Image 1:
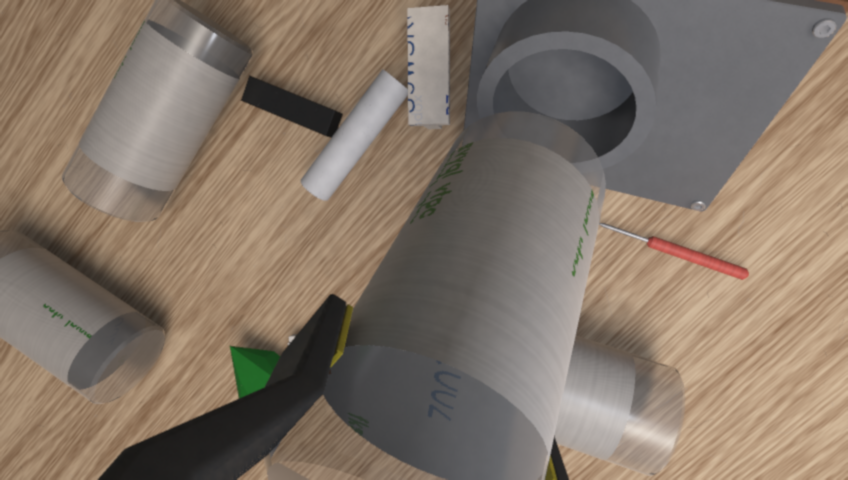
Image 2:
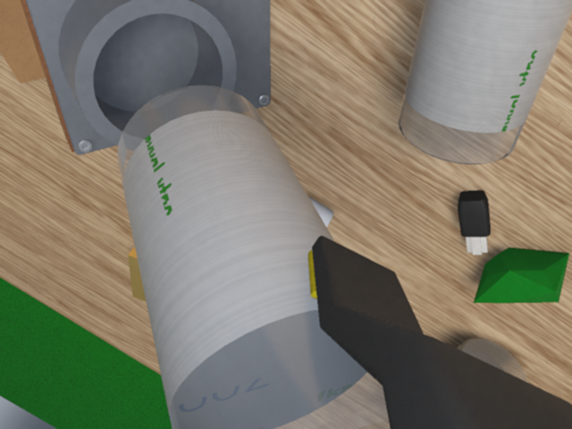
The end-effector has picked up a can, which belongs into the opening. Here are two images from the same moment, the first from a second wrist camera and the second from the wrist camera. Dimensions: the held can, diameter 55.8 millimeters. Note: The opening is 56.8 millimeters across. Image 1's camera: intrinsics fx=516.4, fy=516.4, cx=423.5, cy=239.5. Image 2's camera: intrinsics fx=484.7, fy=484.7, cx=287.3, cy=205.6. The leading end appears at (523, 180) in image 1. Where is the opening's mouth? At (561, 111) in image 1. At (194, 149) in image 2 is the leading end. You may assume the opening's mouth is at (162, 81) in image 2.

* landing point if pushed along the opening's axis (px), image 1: (545, 100)
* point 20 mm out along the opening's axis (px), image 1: (553, 144)

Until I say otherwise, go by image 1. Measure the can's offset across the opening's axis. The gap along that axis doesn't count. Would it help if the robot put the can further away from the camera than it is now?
Yes

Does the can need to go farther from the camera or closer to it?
Farther from the camera, by 4.2 mm.
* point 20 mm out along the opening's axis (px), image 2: (178, 101)
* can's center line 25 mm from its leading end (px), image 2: (211, 191)

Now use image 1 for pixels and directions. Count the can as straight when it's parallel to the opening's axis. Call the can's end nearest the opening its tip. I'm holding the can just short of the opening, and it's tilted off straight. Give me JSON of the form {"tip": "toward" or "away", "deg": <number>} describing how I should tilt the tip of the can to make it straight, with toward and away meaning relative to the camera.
{"tip": "toward", "deg": 9}

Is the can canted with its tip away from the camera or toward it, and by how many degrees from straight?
Tip away from the camera, 9°
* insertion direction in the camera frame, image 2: [-0.50, -0.57, 0.65]
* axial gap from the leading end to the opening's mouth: 45.2 mm
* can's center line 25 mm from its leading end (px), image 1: (505, 224)
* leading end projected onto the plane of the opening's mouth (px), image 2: (155, 98)

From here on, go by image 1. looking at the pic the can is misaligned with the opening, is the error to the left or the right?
to the left

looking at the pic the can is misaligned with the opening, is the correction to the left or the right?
to the right

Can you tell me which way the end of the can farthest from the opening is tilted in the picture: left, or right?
Left

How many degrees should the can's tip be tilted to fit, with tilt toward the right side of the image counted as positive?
-4°
